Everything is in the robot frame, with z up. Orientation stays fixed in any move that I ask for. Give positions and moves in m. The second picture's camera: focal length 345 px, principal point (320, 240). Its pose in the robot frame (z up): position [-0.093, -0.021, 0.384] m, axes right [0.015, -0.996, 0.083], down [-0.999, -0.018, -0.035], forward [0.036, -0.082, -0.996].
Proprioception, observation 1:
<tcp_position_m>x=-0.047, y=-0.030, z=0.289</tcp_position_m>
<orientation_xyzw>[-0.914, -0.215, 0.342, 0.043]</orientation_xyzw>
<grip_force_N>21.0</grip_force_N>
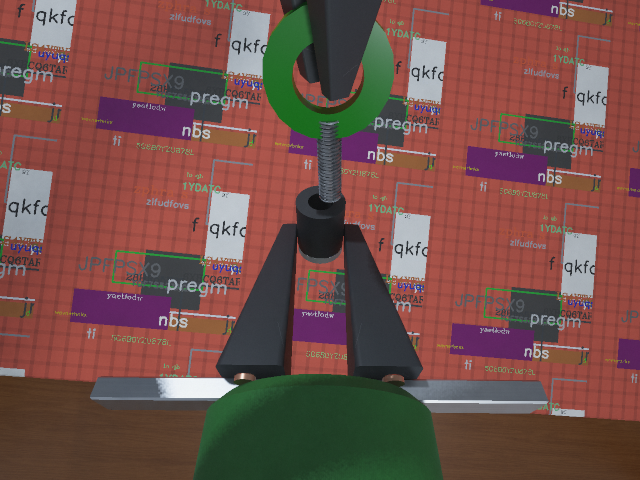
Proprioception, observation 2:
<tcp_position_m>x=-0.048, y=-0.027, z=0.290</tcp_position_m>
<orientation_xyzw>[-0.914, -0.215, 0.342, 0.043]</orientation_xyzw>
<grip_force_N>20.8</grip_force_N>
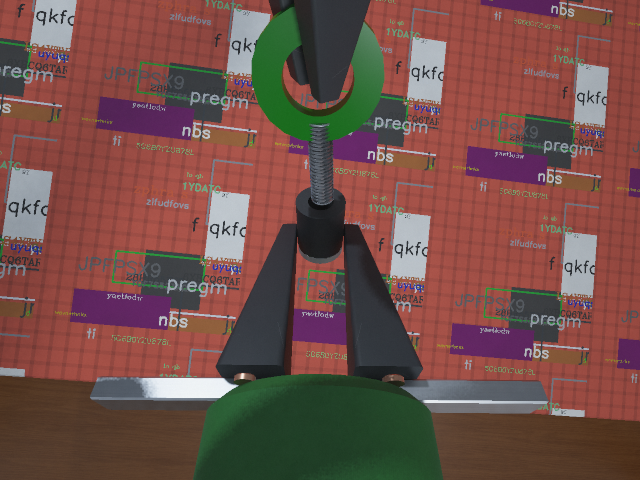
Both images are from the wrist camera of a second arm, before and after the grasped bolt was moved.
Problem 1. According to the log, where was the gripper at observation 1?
x=-0.047, y=-0.030, z=0.289
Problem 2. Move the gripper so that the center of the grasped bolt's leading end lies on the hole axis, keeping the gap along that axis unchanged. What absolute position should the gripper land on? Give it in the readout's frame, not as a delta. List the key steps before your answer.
Now at x=-0.048, y=-0.027, z=0.290
Move by x=0.001, y=0.001, z=-0.001
x: -0.048 + 0.001 = -0.047
y: -0.027 + 0.001 = -0.026
z: 0.290 - 0.001 = 0.289
=> x=-0.047, y=-0.026, z=0.289
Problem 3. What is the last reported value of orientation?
[-0.914, -0.215, 0.342, 0.043]
